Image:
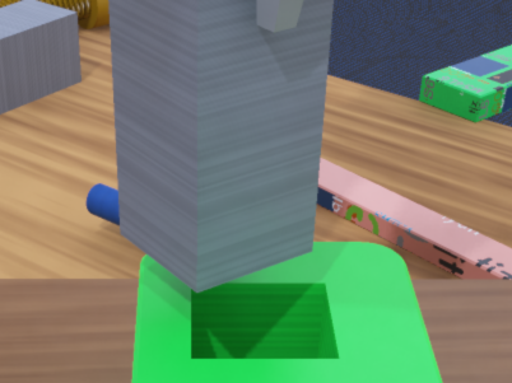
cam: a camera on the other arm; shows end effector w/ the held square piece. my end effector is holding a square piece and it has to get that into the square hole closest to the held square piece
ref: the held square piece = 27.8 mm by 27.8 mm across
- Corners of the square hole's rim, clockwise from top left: (191, 282), (325, 283), (339, 359), (191, 358)
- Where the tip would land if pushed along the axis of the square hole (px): (214, 290)

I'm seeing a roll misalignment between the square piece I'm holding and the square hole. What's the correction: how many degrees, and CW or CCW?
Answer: 34.0° CW

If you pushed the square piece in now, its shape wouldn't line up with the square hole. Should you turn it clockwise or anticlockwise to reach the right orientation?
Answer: Turn it clockwise.

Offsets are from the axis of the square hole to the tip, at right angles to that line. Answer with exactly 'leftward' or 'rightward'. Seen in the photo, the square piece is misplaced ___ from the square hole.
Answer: leftward
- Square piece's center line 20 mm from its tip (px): (216, 147)

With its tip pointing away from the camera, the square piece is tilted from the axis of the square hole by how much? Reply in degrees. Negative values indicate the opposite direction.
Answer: 0.4
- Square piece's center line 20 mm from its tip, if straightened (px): (217, 146)
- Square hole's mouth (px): (261, 319)
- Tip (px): (215, 242)

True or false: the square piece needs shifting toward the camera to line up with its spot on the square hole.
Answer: True

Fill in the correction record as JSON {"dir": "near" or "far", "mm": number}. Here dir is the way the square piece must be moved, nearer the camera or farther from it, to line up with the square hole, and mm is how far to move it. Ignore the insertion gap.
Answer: {"dir": "near", "mm": 10.6}
